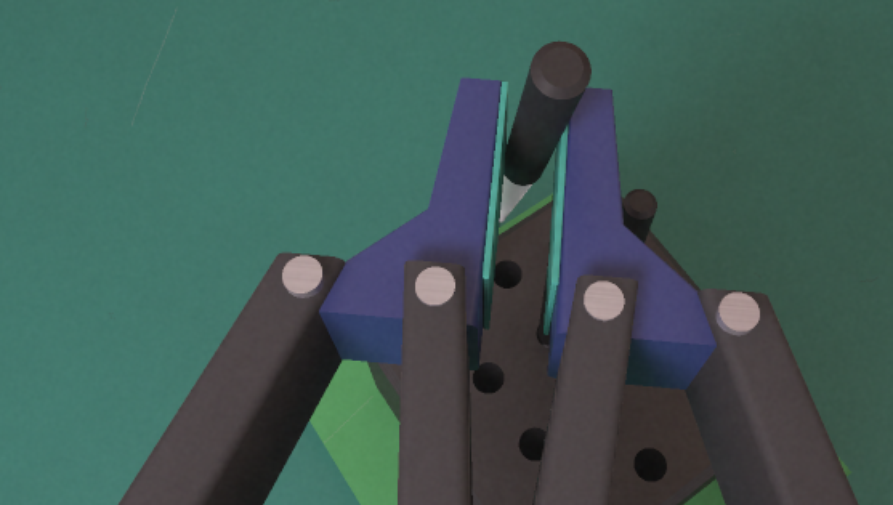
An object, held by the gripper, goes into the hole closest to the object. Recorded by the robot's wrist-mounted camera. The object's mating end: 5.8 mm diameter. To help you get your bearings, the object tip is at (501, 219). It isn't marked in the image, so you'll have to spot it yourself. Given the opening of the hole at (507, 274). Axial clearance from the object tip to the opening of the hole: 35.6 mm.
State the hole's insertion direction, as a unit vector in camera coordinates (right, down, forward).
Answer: [-0.01, 0.48, 0.88]
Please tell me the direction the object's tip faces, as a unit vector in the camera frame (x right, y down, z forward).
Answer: [-0.06, 0.23, 0.97]
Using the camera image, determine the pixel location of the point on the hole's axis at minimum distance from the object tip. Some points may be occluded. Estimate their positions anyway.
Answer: (510, 210)
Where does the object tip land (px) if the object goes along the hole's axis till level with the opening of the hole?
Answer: (499, 282)
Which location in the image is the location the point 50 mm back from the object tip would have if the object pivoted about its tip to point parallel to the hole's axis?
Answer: (505, 87)
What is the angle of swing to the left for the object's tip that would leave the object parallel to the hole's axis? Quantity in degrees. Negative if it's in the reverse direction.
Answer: -4
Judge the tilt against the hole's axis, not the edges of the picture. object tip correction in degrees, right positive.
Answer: 4
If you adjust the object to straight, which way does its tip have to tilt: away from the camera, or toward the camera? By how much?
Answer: Toward the camera, 15 degrees
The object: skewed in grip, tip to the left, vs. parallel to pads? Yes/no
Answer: Yes
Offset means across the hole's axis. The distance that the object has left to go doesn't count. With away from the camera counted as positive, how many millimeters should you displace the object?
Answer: 2 mm
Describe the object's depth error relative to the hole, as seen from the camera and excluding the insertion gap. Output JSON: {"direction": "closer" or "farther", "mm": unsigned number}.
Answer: {"direction": "closer", "mm": 2}
